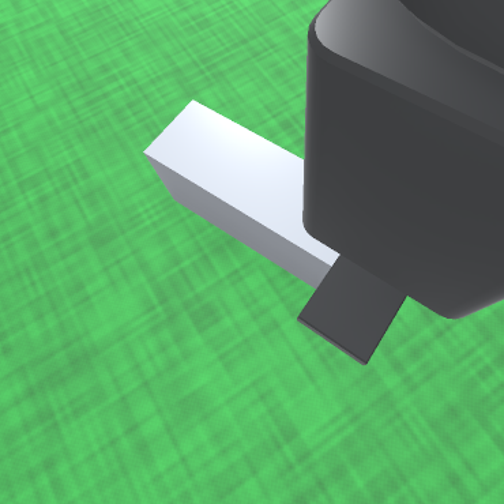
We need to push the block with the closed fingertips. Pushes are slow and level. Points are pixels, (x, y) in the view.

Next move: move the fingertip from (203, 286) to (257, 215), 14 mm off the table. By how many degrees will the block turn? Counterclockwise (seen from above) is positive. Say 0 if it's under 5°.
0
